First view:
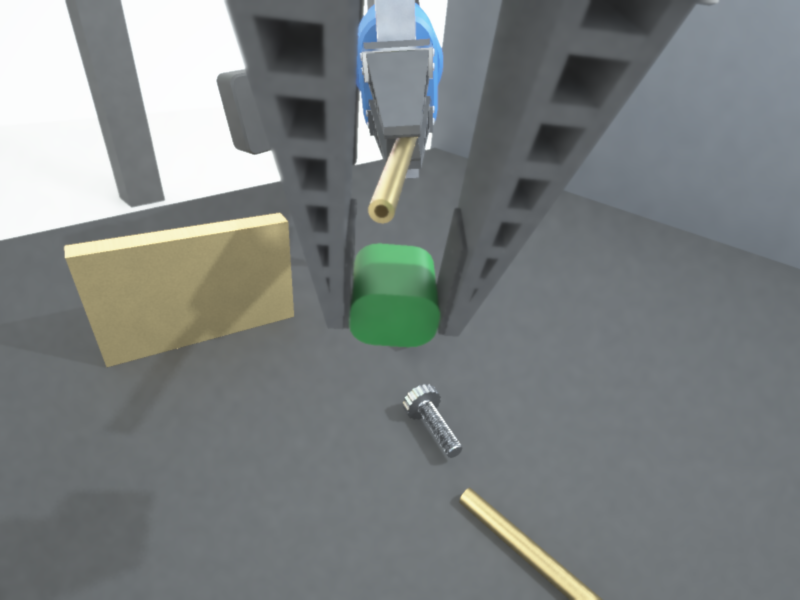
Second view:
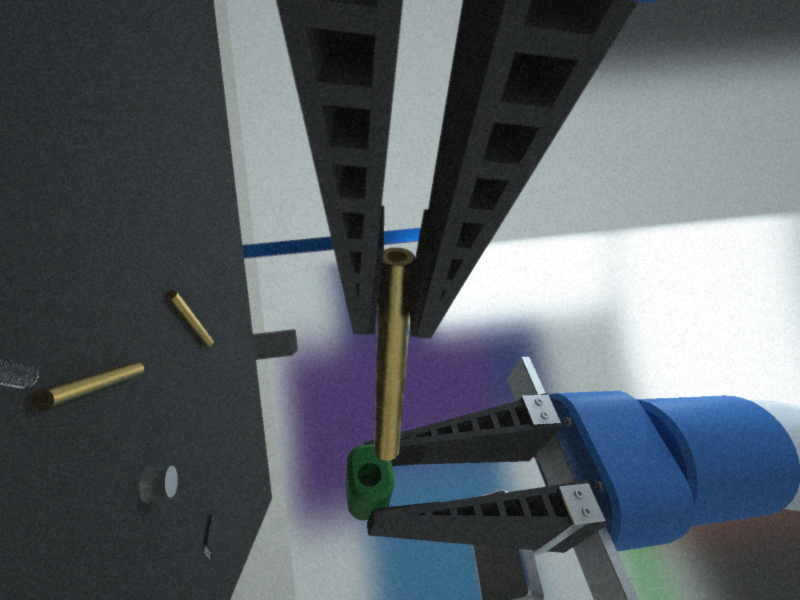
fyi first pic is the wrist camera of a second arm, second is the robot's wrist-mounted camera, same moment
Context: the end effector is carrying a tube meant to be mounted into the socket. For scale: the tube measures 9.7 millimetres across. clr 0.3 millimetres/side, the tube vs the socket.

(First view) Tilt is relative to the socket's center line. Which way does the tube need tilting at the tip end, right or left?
Right
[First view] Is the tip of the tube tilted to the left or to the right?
The tip is tilted to the left.
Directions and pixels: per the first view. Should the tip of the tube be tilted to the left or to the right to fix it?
The tip should be tilted to the right.
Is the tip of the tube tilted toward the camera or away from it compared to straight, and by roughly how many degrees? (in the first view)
Toward the camera, 3°
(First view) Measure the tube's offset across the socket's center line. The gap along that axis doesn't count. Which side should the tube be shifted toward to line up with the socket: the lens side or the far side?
the far side
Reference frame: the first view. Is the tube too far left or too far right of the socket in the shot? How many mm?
Left, 2.0 mm
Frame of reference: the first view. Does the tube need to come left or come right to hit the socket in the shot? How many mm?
Right, 2.0 mm
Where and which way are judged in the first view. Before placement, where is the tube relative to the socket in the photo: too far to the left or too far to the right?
It's too far to the left.
